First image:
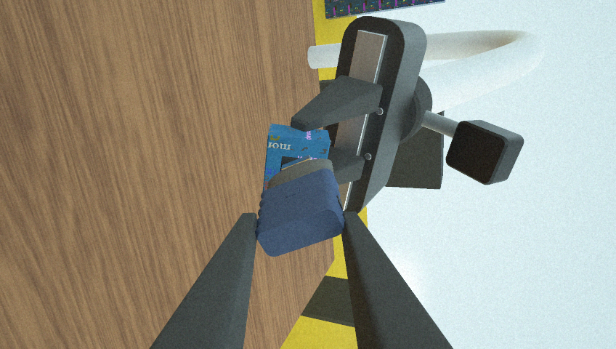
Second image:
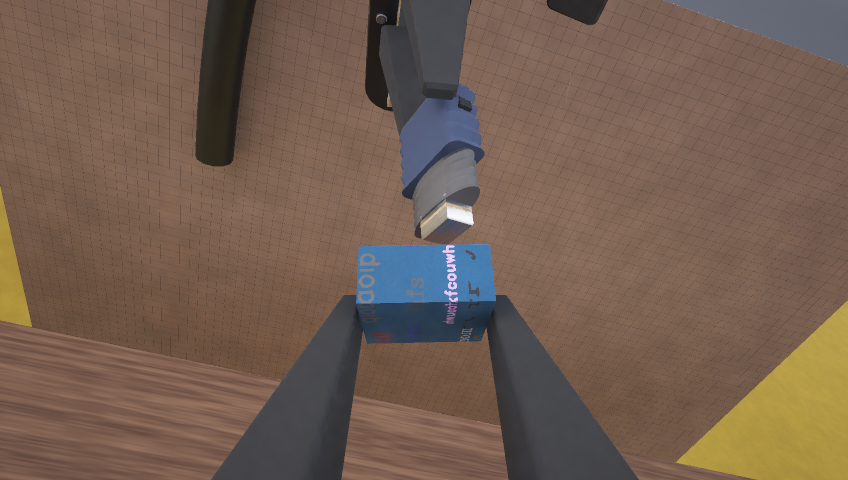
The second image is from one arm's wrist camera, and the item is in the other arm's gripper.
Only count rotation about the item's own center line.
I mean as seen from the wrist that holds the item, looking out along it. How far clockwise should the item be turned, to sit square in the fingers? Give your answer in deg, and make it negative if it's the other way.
23
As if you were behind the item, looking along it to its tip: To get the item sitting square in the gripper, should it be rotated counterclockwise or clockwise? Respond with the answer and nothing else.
Clockwise
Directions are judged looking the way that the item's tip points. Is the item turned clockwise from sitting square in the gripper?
No
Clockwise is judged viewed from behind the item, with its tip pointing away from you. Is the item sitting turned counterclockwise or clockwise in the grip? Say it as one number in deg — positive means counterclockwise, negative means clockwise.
23
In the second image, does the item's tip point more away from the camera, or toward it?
Toward
